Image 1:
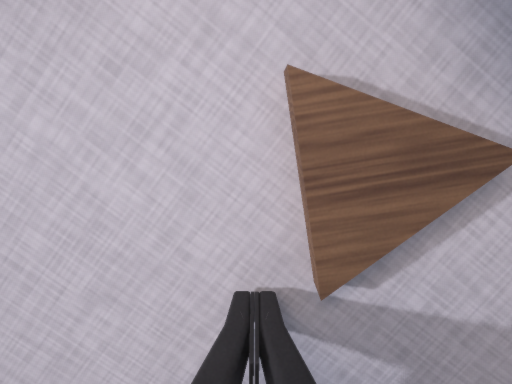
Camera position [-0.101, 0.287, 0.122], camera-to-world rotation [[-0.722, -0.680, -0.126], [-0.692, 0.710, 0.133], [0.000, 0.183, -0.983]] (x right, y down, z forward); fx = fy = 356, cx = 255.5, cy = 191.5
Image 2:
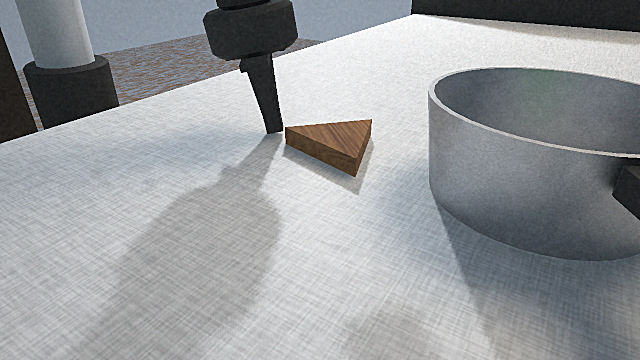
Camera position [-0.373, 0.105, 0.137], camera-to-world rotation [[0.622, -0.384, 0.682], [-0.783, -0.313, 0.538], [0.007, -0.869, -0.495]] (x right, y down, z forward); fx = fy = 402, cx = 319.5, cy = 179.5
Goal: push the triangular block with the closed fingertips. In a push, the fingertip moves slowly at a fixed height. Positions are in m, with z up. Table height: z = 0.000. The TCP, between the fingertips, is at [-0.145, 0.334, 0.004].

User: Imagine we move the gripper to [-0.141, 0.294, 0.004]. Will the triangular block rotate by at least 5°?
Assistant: Yes

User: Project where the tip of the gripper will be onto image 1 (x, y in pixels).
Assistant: [323, 222]
